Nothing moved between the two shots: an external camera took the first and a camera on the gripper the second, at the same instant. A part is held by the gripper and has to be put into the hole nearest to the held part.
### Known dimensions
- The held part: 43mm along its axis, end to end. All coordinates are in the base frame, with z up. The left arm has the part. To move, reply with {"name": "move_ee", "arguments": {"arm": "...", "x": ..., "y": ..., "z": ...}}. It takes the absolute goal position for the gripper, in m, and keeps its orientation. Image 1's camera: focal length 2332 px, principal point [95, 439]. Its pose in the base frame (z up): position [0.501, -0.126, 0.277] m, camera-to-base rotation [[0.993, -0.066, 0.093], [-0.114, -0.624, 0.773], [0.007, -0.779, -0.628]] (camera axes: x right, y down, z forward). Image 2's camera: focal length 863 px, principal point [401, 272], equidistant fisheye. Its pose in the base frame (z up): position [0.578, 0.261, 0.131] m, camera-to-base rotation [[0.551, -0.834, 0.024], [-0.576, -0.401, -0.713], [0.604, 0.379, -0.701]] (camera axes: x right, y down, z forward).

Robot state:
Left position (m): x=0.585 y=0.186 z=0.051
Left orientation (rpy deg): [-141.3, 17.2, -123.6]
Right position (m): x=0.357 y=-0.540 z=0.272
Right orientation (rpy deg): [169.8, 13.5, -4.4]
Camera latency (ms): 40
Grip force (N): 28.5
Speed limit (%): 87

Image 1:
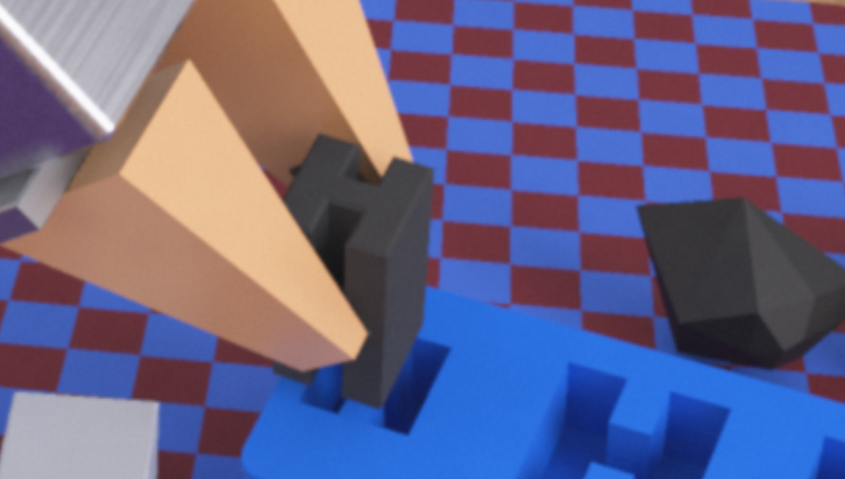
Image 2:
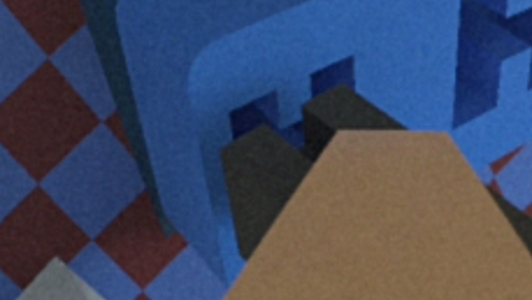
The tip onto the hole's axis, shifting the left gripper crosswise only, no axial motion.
{"name": "move_ee", "arguments": {"arm": "left", "x": 0.589, "y": 0.183, "z": 0.051}}
